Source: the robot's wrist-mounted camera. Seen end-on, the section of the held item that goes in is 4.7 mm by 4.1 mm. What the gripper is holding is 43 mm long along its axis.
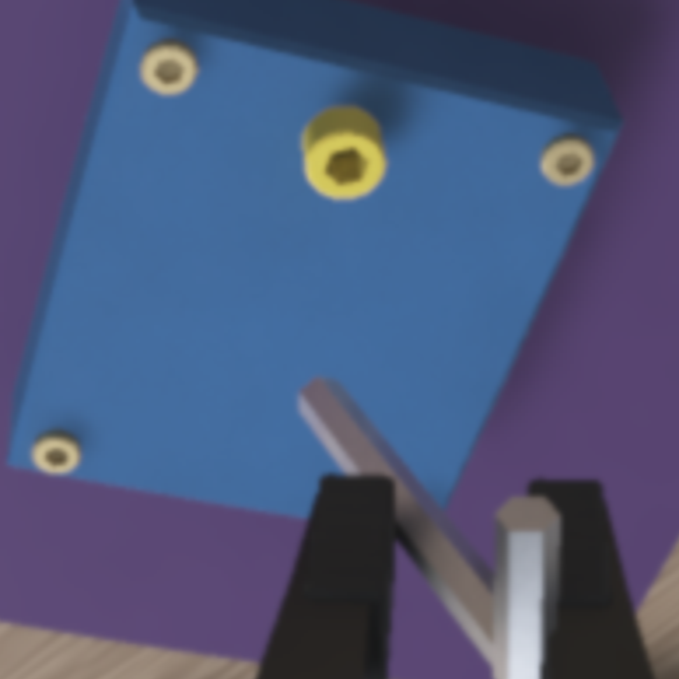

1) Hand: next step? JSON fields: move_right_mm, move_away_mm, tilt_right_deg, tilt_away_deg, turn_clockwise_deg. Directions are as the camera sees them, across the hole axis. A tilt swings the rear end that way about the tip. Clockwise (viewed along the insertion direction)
{"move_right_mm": 6.6, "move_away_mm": -3.3, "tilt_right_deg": -18, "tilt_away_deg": 4, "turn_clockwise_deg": 19}
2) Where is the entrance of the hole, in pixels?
(346, 166)
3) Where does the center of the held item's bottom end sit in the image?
(318, 394)
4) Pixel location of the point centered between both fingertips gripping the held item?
(460, 522)
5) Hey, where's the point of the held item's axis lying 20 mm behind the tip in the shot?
(409, 512)
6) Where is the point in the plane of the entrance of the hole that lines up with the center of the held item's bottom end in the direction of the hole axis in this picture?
(291, 201)
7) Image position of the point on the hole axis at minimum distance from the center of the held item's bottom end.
(383, 356)
